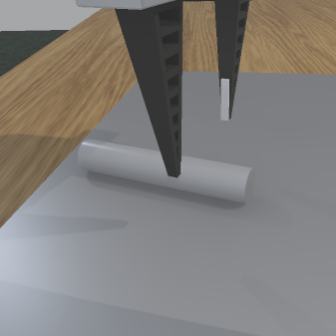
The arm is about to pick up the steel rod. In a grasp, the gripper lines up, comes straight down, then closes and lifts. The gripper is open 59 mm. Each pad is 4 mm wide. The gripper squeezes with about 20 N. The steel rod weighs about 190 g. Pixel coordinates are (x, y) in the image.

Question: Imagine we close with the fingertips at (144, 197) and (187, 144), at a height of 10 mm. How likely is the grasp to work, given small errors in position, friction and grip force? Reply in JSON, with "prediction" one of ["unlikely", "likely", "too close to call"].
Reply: {"prediction": "too close to call"}
